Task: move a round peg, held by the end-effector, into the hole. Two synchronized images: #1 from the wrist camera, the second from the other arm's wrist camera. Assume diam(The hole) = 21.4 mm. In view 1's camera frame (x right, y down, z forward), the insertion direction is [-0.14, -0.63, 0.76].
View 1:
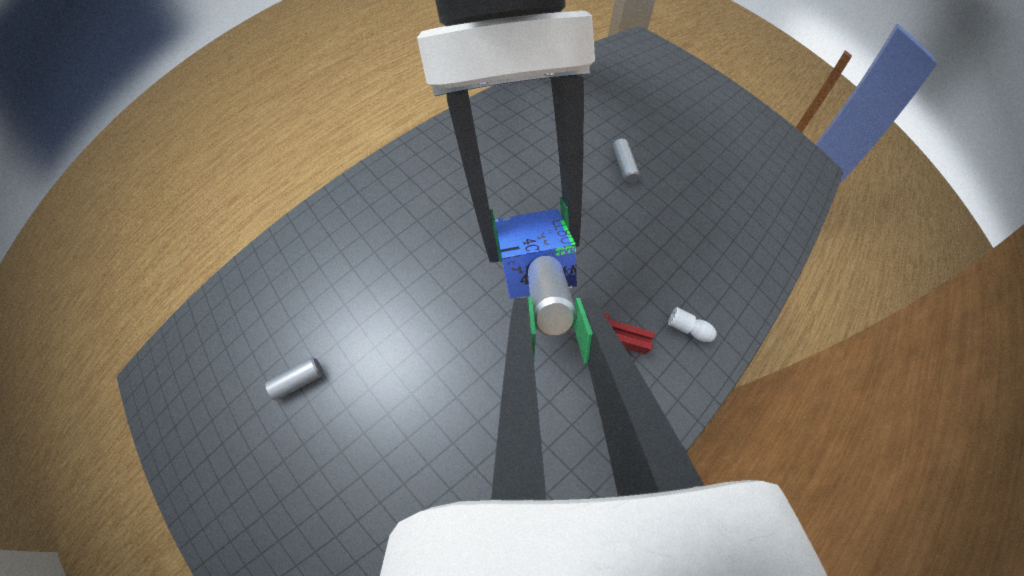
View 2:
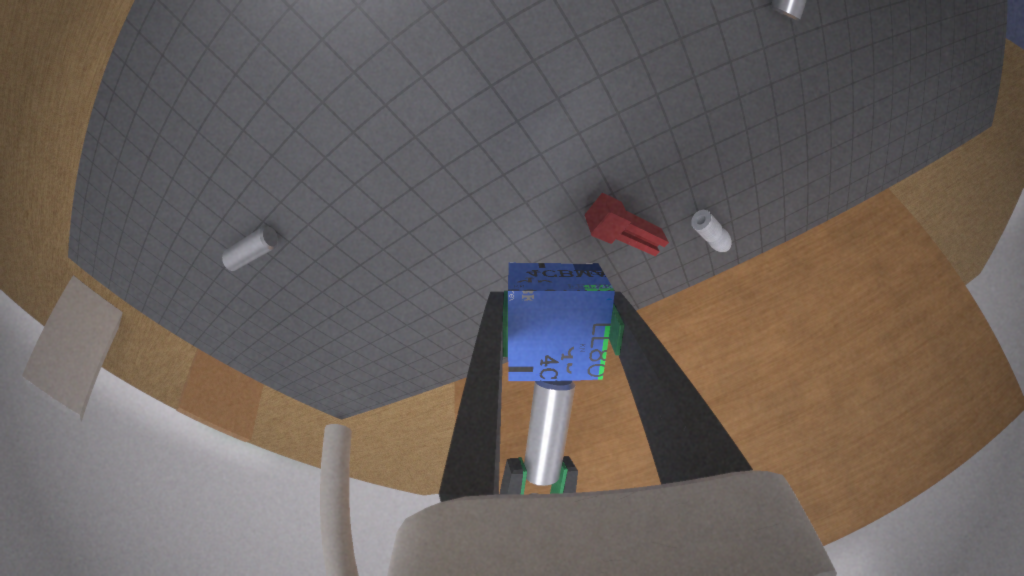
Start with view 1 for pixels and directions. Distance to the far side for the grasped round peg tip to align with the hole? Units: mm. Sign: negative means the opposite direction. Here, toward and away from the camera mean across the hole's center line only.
4.3
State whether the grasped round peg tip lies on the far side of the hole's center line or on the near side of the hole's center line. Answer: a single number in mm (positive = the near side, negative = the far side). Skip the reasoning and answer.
4.3
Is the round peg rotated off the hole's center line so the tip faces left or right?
Right
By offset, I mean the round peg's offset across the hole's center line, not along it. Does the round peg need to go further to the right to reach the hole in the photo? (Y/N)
N
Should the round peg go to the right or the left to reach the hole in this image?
The left
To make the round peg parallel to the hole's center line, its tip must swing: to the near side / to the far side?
Near side
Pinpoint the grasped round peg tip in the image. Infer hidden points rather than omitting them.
[545, 271]
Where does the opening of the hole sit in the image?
[542, 270]
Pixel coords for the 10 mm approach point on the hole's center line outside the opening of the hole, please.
[546, 279]
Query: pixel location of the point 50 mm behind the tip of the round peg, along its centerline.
[552, 308]
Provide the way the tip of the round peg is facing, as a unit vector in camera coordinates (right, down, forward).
[0.00, -0.40, 0.92]
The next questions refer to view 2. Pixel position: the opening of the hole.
[554, 363]
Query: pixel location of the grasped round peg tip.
[555, 379]
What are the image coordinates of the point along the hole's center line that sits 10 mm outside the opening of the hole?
[553, 378]
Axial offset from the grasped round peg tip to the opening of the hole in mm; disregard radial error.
7.0 mm
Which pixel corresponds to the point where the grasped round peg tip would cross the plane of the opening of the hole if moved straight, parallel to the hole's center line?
[556, 368]
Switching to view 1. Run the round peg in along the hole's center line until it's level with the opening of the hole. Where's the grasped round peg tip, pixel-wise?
[542, 264]
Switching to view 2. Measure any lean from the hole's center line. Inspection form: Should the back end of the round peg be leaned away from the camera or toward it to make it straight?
The back end should be leaned 17° away from the camera.
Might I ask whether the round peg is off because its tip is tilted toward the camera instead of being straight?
No
